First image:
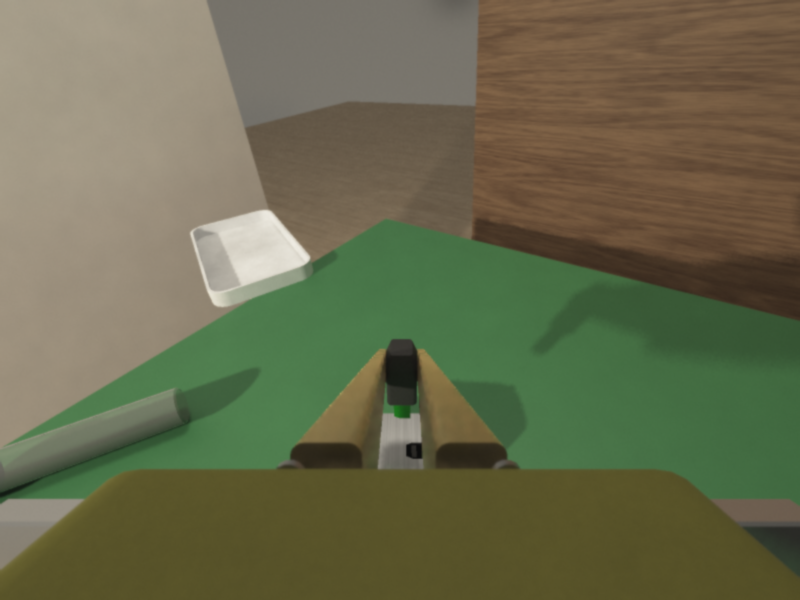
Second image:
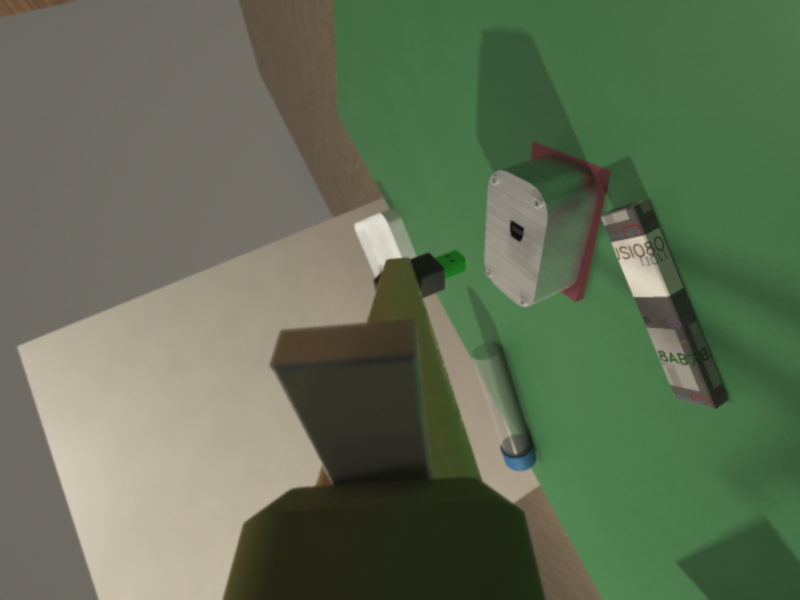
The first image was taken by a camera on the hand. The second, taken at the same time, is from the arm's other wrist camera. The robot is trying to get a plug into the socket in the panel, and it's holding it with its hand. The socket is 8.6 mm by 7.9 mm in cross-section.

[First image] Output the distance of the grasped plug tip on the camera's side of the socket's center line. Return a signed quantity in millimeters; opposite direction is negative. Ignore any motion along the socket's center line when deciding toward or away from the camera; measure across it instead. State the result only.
-1.8

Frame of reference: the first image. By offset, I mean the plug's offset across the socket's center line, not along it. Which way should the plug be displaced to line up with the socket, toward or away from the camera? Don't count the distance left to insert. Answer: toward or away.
toward
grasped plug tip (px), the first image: [402, 411]
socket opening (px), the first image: [414, 450]
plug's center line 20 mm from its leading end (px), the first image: [401, 380]
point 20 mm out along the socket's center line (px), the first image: [414, 424]
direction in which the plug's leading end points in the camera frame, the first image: [0.01, 0.84, 0.55]
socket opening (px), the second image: [516, 231]
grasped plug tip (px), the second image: [461, 261]
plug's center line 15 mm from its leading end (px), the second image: [430, 273]
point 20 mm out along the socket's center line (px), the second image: [478, 246]
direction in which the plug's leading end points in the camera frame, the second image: [0.90, -0.35, 0.27]
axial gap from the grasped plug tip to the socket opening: 27.0 mm
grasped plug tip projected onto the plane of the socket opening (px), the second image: [512, 240]
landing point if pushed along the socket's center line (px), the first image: [402, 446]

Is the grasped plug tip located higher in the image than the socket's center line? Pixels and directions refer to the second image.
no

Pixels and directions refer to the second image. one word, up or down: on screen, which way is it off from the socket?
down
